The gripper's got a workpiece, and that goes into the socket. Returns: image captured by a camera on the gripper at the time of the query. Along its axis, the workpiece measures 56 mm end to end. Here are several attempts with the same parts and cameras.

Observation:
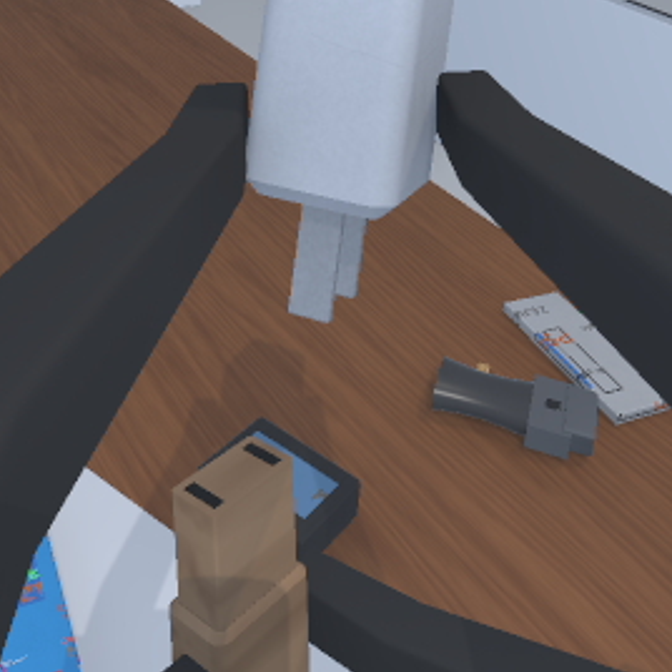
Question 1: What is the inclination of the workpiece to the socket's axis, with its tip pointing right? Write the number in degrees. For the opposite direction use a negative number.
-10

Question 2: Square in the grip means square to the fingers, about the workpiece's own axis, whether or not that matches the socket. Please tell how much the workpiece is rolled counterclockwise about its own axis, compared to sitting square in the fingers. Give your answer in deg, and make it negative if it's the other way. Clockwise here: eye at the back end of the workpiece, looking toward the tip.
-20

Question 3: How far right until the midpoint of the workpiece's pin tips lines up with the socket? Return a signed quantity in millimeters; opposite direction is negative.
-14.9

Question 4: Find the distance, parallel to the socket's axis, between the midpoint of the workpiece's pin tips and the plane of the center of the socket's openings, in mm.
27.5 mm

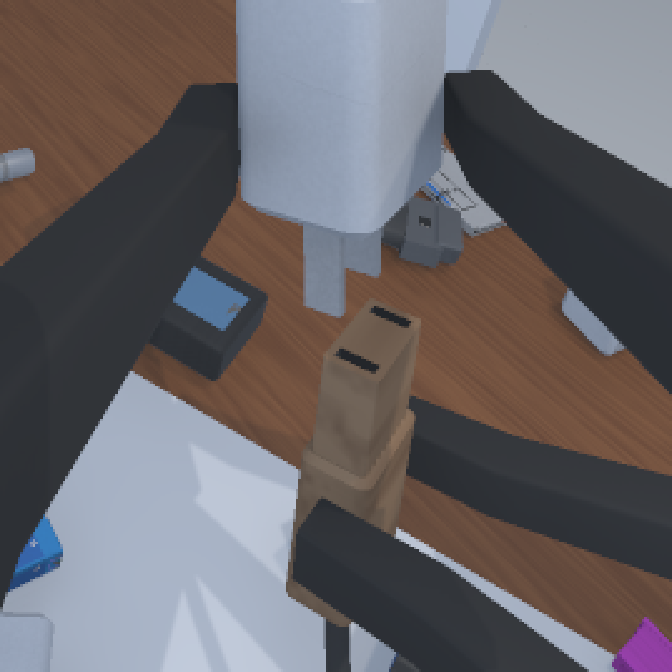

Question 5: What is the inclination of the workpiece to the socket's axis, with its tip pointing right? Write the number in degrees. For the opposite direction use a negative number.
6

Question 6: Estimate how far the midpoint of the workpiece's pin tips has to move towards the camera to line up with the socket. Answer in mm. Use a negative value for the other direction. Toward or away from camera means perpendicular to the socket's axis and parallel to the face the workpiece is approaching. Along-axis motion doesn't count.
0.2

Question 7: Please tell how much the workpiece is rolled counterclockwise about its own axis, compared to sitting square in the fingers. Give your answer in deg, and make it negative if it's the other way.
-32

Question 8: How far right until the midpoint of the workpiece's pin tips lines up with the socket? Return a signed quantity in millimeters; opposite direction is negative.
5.9

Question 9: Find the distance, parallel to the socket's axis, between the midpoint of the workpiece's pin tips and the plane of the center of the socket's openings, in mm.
7.7 mm

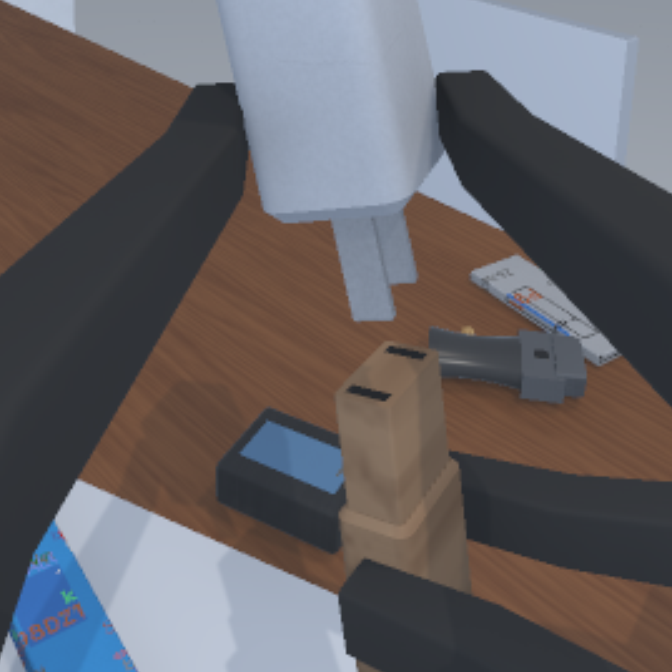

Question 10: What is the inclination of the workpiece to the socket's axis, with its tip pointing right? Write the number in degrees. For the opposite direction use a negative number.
6

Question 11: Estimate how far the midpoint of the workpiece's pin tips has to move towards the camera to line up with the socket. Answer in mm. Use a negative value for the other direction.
-2.0

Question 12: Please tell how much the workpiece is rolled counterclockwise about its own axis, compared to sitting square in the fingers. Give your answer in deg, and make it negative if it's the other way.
-22

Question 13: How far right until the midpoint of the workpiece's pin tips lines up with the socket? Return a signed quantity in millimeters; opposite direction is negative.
-1.2

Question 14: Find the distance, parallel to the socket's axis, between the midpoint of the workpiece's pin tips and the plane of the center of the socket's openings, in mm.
12.8 mm

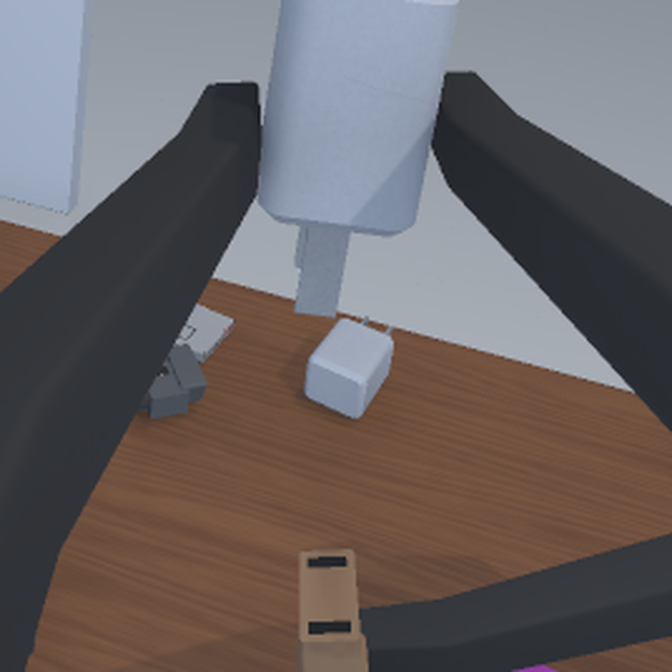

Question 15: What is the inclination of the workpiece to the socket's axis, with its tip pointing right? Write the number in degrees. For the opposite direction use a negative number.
-11

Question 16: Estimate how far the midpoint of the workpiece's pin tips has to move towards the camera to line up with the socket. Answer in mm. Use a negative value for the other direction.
4.3

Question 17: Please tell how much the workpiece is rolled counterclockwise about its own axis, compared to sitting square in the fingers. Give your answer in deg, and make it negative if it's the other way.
0

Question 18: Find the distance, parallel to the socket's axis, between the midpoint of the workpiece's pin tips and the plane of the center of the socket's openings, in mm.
55.6 mm

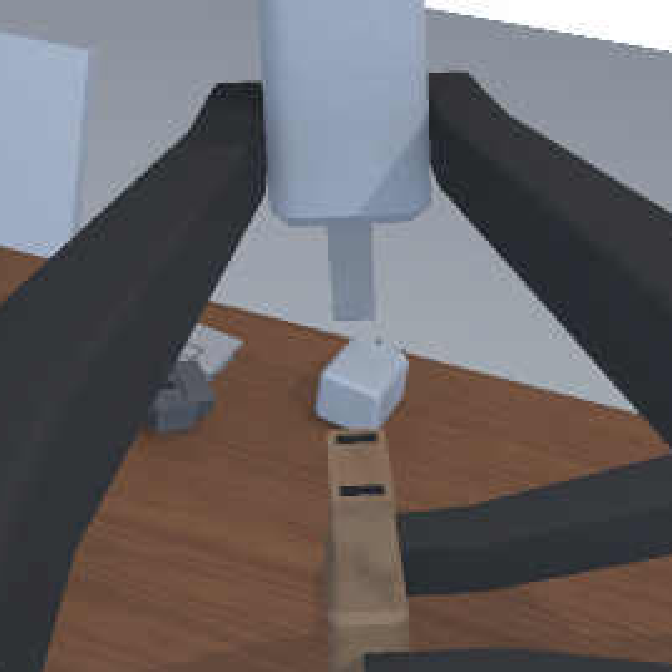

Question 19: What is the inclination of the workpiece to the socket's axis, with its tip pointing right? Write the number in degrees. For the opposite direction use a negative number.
0

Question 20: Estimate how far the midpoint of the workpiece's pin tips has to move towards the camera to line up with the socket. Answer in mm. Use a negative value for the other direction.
0.0

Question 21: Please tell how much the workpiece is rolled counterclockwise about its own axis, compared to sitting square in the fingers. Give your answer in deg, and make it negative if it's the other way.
0

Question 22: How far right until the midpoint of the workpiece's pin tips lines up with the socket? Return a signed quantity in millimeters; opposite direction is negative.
0.0

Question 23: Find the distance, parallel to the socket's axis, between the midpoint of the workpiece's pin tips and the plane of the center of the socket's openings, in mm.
28.7 mm
